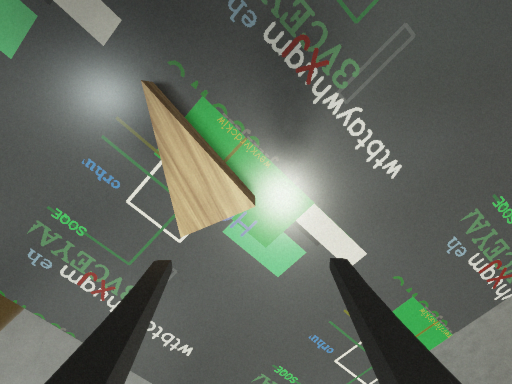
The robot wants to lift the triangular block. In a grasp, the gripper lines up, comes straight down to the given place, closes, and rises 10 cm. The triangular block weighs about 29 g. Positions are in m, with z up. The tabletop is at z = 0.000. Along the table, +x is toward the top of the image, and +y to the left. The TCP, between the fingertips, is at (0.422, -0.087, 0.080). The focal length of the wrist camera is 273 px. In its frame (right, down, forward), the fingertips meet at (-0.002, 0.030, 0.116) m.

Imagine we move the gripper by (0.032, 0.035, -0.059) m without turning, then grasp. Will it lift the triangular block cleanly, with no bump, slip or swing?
No

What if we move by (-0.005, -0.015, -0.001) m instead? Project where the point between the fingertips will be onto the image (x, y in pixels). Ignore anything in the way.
(286, 270)

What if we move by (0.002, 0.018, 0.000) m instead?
(209, 259)

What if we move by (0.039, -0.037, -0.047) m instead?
(318, 151)

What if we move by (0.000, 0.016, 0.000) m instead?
(213, 263)
